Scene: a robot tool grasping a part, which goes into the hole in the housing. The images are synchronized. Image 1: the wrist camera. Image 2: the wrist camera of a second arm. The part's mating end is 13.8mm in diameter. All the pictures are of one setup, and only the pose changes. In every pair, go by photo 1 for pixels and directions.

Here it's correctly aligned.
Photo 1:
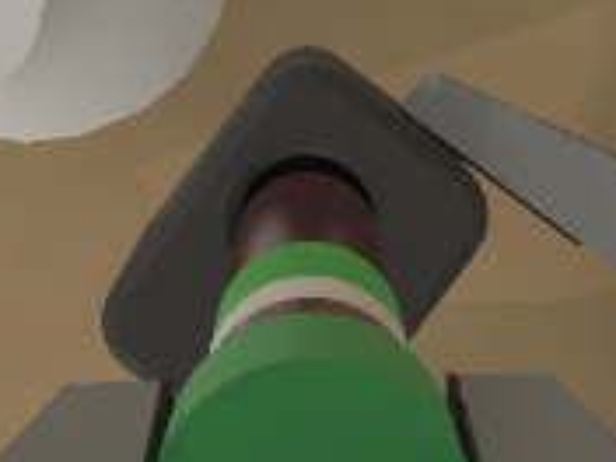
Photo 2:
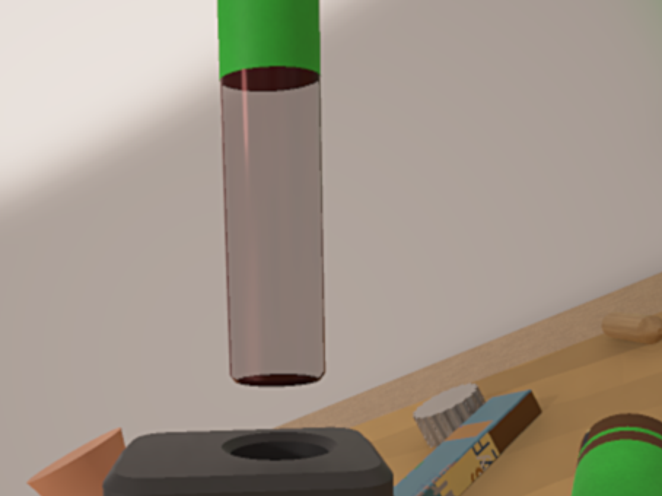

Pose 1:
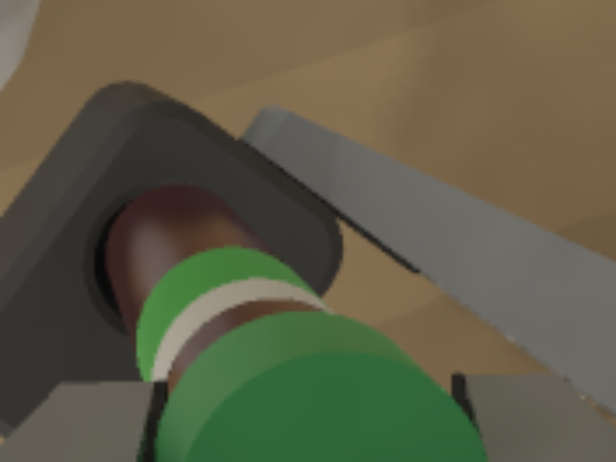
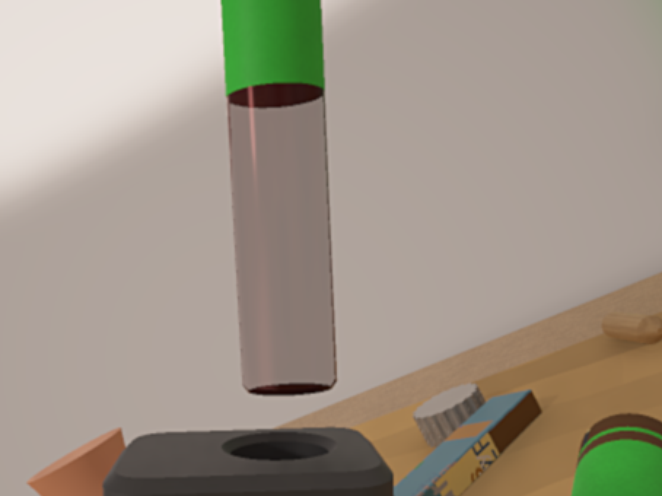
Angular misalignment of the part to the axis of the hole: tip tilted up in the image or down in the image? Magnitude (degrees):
0°

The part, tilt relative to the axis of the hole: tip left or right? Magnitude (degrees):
2° right

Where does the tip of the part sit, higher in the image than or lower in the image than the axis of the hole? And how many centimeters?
0.22 cm higher

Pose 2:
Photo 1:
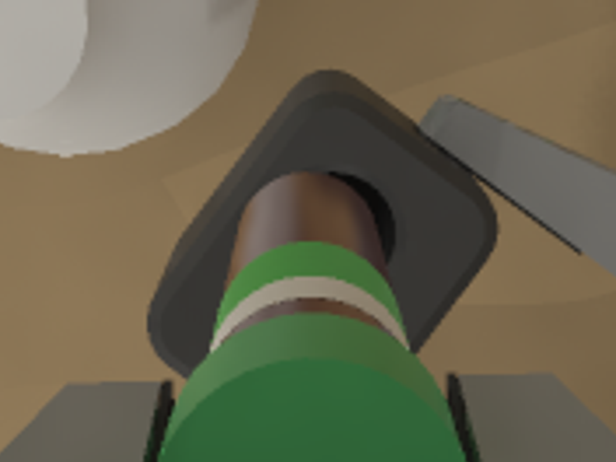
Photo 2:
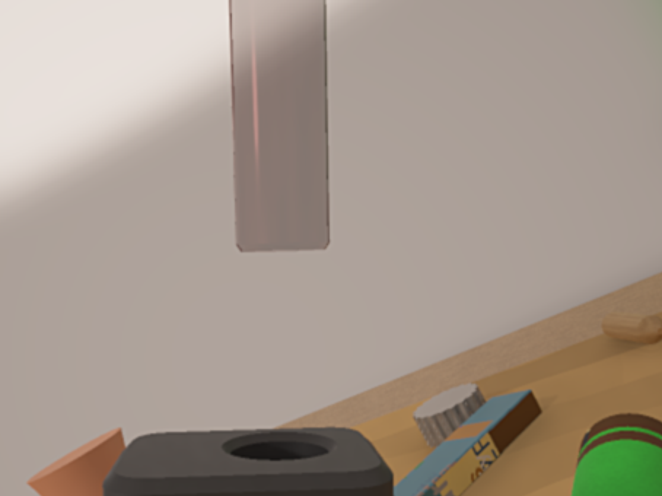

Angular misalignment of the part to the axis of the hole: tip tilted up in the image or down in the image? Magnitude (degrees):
0°

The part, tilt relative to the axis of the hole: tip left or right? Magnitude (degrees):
0°

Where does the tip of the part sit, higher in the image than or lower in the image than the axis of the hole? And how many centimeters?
0.42 cm higher
